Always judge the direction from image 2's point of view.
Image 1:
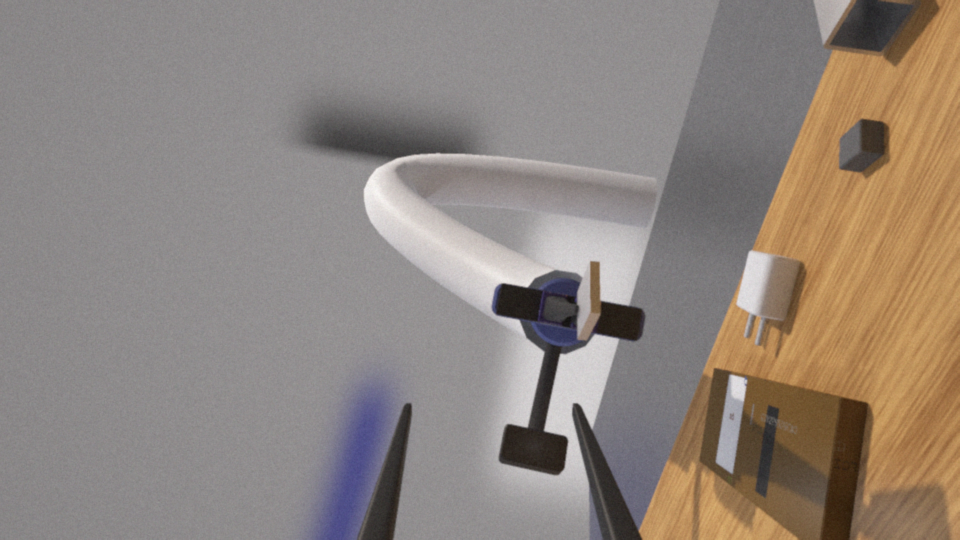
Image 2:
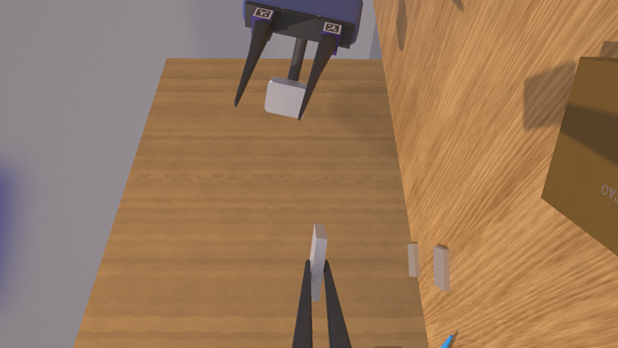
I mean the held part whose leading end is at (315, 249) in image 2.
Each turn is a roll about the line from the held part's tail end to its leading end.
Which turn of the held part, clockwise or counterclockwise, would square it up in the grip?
Counterclockwise
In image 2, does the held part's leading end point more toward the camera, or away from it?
Away
